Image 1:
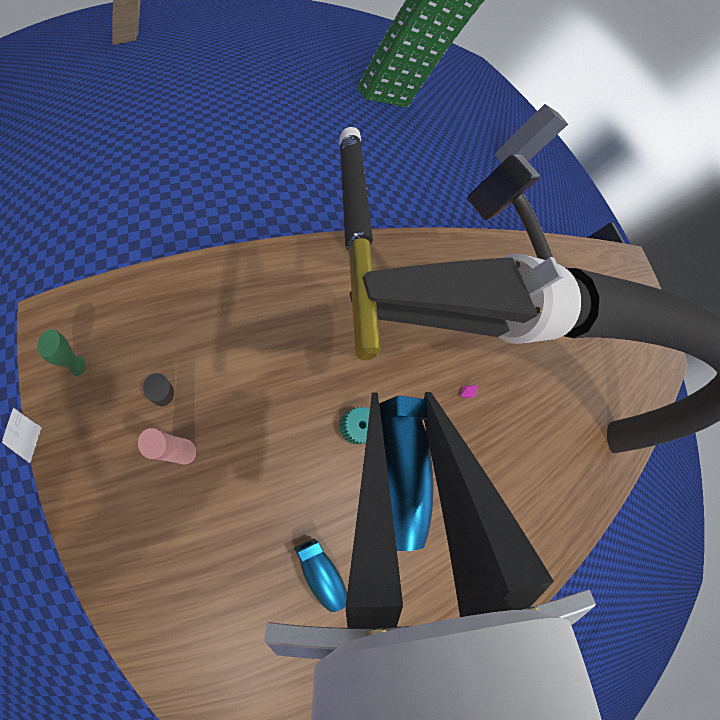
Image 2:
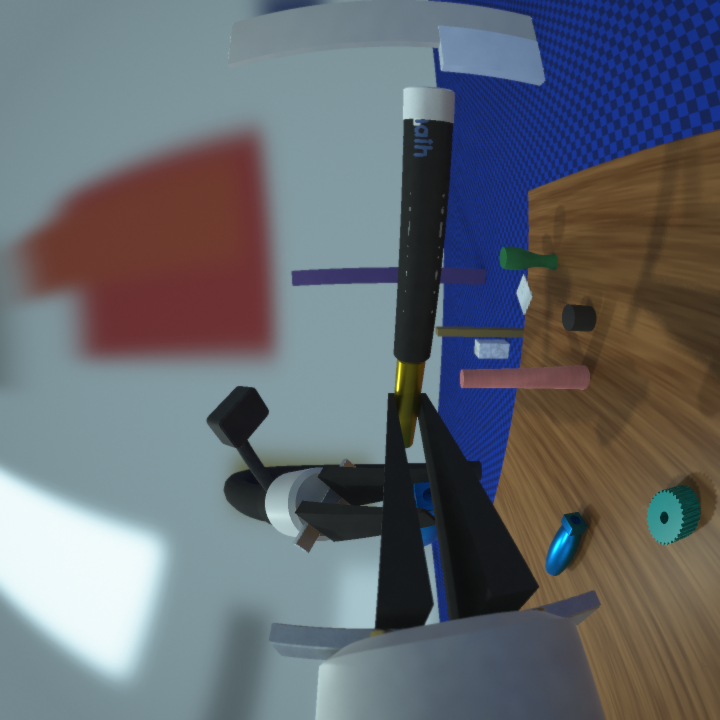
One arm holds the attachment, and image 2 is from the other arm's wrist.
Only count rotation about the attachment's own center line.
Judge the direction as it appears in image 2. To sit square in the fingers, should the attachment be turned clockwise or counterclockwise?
clockwise

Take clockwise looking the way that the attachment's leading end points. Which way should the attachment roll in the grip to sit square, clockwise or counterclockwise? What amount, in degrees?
27 deg counterclockwise

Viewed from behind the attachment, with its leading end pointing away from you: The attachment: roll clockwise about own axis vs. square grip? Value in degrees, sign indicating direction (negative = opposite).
27

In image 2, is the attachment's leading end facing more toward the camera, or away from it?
toward
